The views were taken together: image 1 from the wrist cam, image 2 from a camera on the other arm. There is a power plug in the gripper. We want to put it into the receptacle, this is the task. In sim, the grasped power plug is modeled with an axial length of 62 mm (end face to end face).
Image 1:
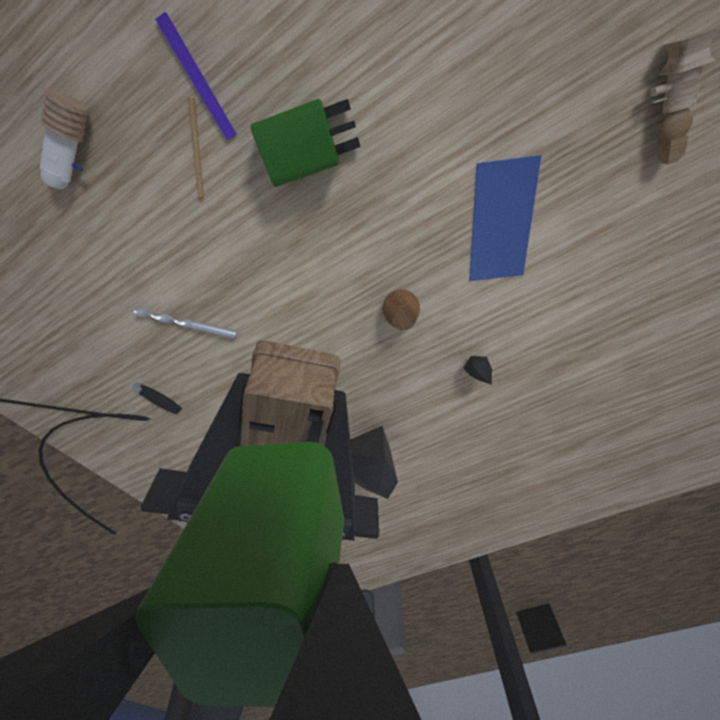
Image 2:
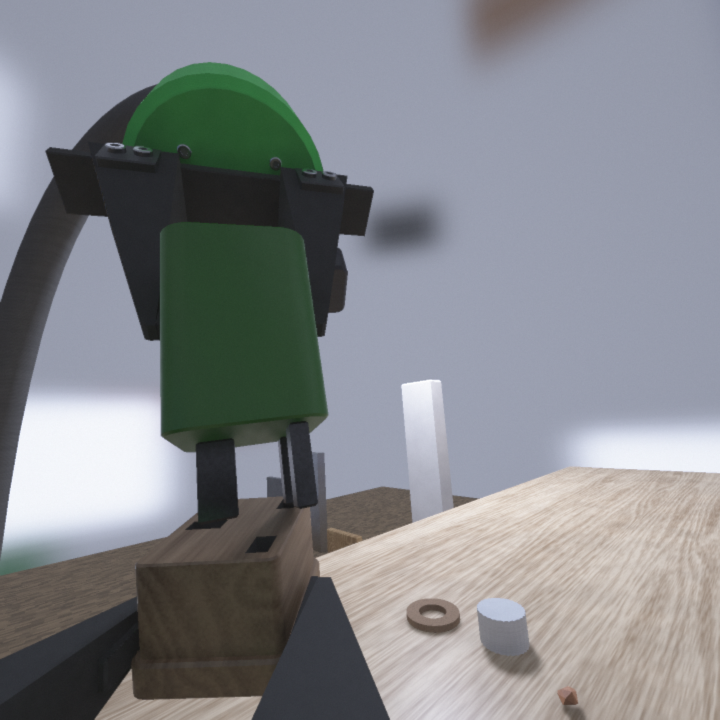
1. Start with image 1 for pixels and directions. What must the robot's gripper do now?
Swing the power plug's tail end 6° to the right and 16° further from the camera, pivoting on its tip. Roll it 22° clockwise, as seen from its tail end. Move the power plug 6.8 mm to the left and 6.4 mm nearer to the camera. Then guide it straight in.
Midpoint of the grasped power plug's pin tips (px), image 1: (298, 454)
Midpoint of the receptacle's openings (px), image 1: (283, 430)
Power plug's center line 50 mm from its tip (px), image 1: (254, 599)
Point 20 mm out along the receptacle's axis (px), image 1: (272, 483)
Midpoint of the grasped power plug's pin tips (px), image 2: (255, 513)
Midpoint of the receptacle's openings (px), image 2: (237, 523)
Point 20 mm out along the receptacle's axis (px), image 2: (232, 439)
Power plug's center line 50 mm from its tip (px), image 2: (240, 310)
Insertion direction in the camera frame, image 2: [0.07, 1.00, -0.02]
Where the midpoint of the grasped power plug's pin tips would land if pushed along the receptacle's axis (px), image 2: (257, 534)
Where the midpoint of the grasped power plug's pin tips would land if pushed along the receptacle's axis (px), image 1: (300, 443)

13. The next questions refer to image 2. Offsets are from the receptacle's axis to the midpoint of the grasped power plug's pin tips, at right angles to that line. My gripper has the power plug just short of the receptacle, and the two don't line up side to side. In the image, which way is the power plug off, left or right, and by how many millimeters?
Right, 4.1 mm

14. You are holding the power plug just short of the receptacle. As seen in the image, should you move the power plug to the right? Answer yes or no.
No
